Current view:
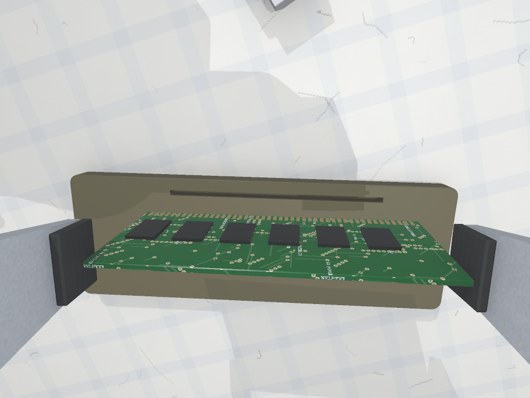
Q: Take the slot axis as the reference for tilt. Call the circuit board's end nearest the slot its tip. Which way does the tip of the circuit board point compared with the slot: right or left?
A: Right
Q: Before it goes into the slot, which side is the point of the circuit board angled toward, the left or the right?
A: It's angled toward the right.
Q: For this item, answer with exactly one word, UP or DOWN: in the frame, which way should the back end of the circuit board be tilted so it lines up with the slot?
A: UP
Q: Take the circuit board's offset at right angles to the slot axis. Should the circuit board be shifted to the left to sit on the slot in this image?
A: Yes
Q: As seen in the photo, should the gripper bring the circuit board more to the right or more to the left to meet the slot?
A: It should bring it more to the left.
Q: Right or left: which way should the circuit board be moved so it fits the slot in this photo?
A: left
